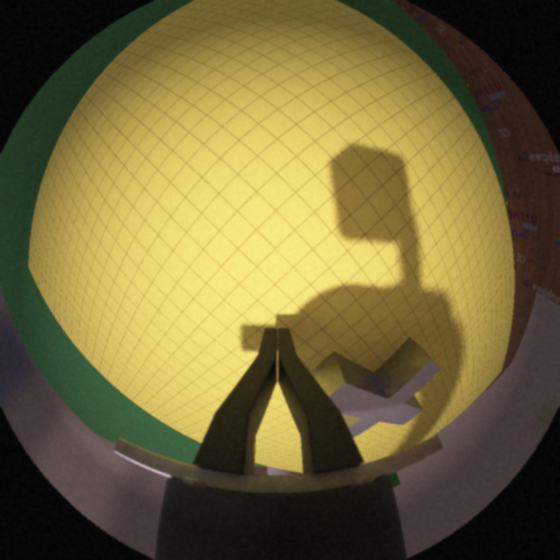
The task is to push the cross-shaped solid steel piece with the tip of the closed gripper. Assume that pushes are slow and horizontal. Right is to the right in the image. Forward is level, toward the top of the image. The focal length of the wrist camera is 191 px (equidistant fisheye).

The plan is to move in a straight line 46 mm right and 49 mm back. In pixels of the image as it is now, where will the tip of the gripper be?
(347, 396)

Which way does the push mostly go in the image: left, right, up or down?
right

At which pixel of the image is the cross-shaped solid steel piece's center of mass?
(377, 398)

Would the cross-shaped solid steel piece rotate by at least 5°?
Yes
